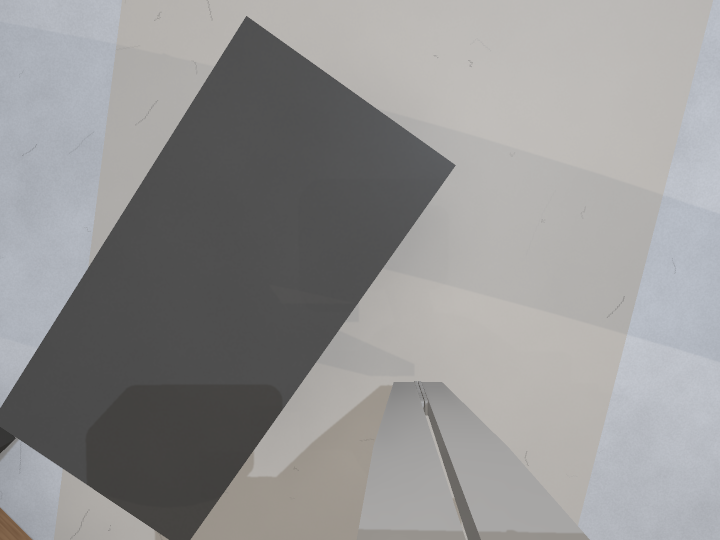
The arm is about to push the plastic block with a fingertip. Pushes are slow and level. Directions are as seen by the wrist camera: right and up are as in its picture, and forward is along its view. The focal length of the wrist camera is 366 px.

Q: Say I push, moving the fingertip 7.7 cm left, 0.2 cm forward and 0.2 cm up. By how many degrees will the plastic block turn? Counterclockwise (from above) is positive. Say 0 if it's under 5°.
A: -28

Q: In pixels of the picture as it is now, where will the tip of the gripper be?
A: (220, 379)

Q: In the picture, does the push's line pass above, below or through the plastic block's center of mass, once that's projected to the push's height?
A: Below it
